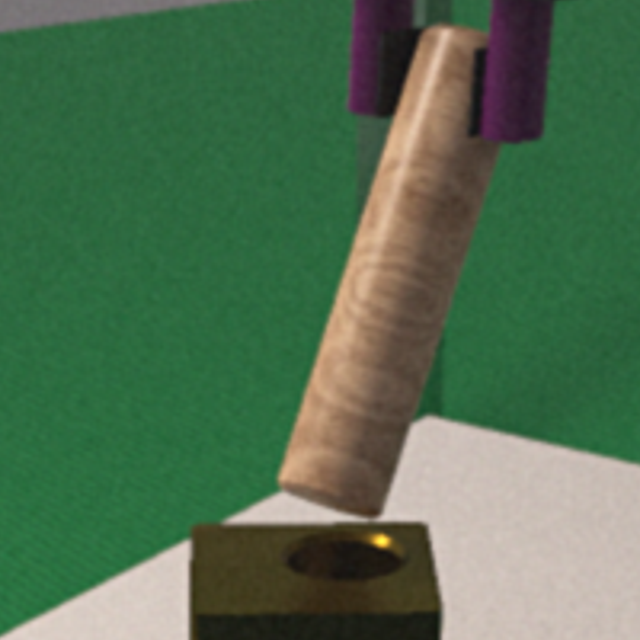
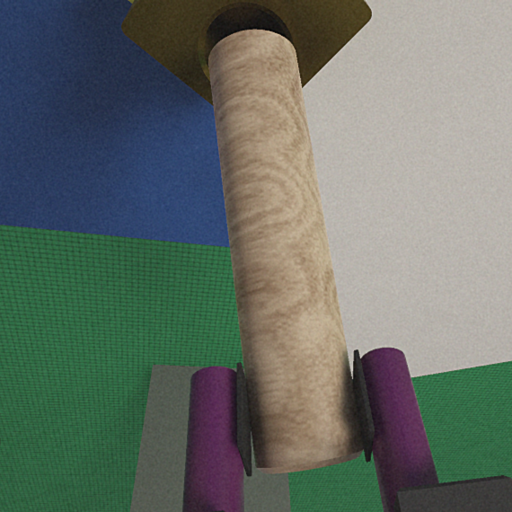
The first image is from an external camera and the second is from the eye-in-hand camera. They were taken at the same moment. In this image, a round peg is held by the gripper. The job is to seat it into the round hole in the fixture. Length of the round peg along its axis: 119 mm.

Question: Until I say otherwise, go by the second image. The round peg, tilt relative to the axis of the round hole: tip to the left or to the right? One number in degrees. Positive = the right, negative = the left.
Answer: -5

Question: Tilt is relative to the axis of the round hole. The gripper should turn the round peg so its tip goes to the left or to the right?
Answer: So the tip goes to the right.

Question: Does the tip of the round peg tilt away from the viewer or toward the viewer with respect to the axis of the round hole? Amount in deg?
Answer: 32° toward

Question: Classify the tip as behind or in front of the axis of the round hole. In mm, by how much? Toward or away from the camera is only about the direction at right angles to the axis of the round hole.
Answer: 4.2 mm in front

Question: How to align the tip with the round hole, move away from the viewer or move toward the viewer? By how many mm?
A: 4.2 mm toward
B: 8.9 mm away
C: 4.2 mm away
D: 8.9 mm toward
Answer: C
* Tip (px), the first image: [328, 504]
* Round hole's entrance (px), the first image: [344, 555]
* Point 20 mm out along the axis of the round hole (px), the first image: [345, 480]
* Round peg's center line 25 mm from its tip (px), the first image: [359, 407]
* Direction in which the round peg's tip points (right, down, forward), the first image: [-0.31, 0.95, 0.00]
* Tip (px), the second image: [252, 57]
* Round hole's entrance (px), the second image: [246, 53]
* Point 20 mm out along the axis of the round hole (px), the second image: [247, 77]
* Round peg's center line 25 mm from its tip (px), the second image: [262, 128]
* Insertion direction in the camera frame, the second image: [-0.11, -0.66, 0.74]
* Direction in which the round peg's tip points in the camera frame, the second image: [-0.16, -0.95, 0.28]
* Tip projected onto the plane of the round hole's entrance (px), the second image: [251, 40]
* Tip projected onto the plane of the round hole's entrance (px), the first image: [327, 558]
